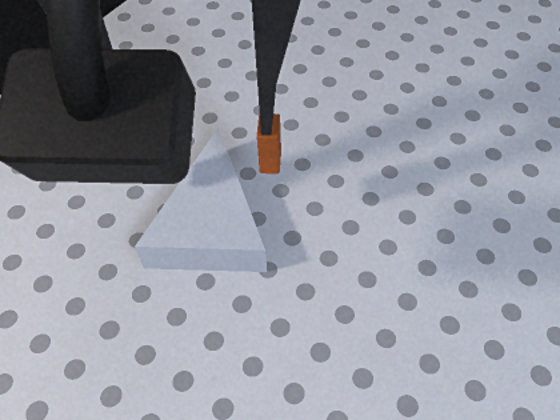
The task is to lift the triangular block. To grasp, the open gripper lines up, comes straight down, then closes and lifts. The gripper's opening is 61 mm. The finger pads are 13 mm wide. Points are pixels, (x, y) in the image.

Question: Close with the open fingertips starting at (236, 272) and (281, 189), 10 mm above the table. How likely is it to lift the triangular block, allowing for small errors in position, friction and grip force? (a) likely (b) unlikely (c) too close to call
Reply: c
